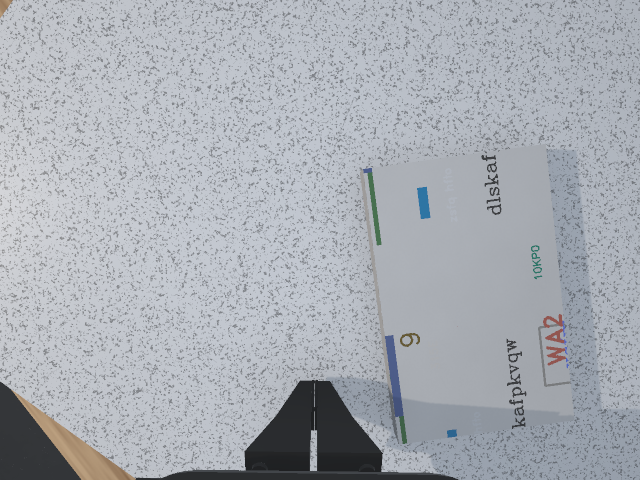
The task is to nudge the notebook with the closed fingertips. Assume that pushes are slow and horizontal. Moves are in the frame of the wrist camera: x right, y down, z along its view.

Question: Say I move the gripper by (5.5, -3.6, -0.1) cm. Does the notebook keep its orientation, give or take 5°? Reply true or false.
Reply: true

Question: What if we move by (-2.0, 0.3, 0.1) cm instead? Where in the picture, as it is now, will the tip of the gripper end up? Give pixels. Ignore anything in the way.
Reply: (273, 397)
